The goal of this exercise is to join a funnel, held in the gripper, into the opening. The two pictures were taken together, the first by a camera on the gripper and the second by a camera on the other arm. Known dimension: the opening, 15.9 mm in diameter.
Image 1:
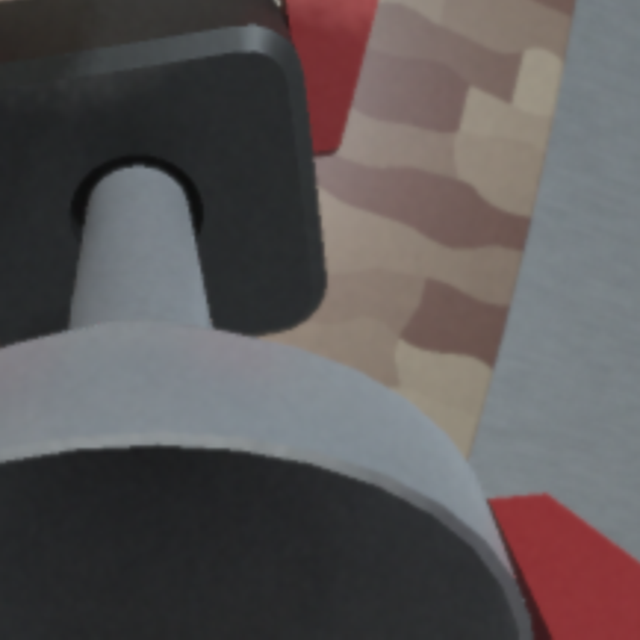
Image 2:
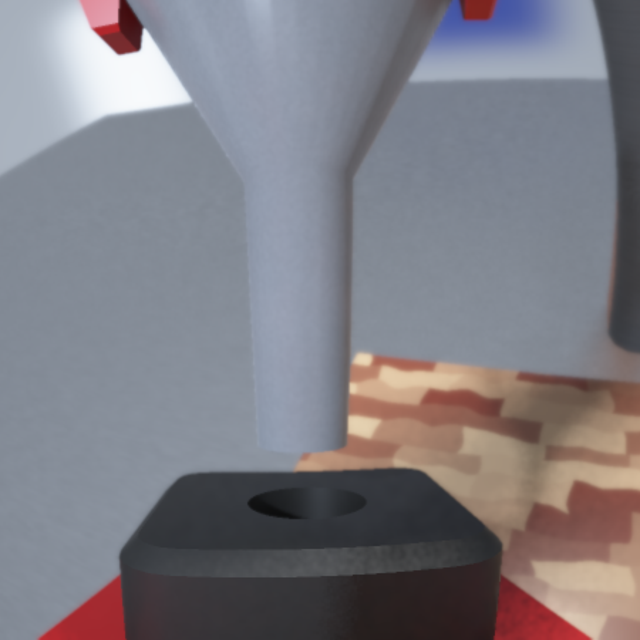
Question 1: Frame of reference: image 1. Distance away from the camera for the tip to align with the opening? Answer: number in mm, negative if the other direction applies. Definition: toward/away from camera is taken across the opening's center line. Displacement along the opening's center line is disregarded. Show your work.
Image 1: tip at (137, 212), opening at (136, 215)
Image 2: tip at (302, 444), opening at (307, 501)
Let g be the gap along the axis, d the offset away from image 1's camera, and s the offset to the right in image 1
s ≈ 0.1 mm
In image 1 it looks -0.3 mm out along the axis: 0.46 g + 0.89 d = -0.3
In image 2 it looks 7.2 mm out along the axis: 0.96 g + 0.27 d + 0.02 s = 7.2
Solving: g = 8.9 mm, d = -4.9 mm
=> +4.9

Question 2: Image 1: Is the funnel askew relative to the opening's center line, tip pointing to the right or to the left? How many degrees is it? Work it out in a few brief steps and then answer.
Tip at (137, 212)
50 mm back along its center line: (141, 509)
If it were straight, that would be at (145, 511)
The difference has a component of 4.7 px to the left
At about 13.51 px/mm, that's 4.7 / 13.51 = 0.3 mm
Its rear end leans asin(0.3 / 50) = 0° that way
=> 0°
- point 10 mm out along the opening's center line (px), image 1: (137, 256)
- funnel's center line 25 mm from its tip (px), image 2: (300, 243)
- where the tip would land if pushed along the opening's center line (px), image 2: (303, 512)
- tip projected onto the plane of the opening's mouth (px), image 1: (136, 177)

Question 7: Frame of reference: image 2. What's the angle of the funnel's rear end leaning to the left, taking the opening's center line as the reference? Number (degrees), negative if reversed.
0
